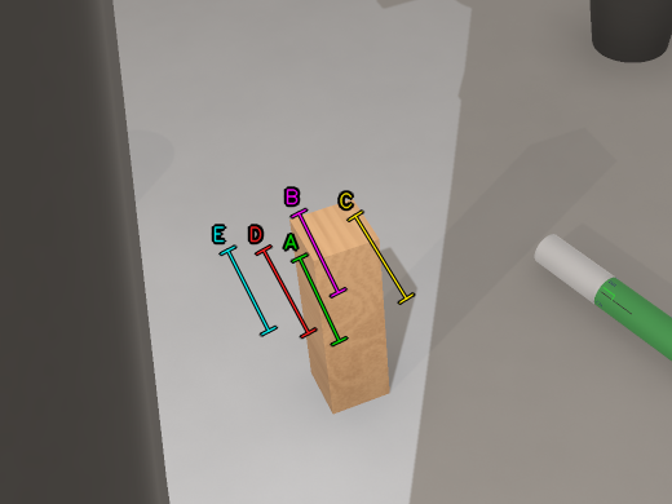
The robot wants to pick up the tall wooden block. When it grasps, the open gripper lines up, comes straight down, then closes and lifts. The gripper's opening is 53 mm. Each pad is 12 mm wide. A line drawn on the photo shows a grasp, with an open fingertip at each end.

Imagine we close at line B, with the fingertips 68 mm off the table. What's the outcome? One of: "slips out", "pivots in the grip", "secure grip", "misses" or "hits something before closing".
hits something before closing
